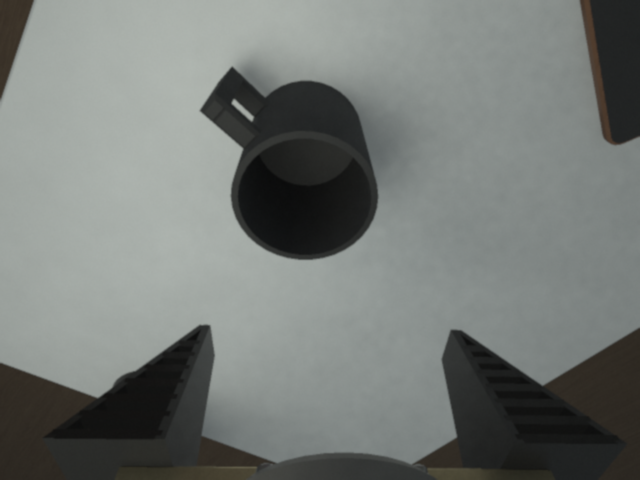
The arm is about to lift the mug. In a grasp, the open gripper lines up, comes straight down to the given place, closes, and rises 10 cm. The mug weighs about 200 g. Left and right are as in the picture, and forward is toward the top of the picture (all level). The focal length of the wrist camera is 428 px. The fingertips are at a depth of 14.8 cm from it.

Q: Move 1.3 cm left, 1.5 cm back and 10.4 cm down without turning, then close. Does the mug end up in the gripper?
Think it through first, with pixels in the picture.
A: Open fingertips: (229, 217) and (372, 221)
Their height above the table: 7.0 cm
Way in: clear.
The fingers overlap it by 1.6 cm from their tips.
Width at the pads: 7.1 cm
Once gripped, the pads press on it about 5° from head-on.
Weight: about 200 g
Center of mass: (298, 154), 2.6 cm horizontally from the middle of where it's gripped
The pads can hold that.
Answer: Yes.

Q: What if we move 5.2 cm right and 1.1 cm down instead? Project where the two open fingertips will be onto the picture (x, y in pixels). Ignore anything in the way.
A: (360, 316) and (576, 320)

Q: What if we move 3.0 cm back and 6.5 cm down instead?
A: (245, 282) and (404, 286)

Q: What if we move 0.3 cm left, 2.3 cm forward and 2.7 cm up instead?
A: (170, 360) and (477, 365)

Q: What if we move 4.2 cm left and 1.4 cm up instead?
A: (70, 374) and (326, 378)

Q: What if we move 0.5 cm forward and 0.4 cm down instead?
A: (212, 321) and (444, 326)

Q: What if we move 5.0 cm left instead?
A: (66, 342) and (303, 346)

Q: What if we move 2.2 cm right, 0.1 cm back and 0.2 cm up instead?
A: (275, 345) and (508, 349)

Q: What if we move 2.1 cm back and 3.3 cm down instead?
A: (234, 315) and (418, 319)
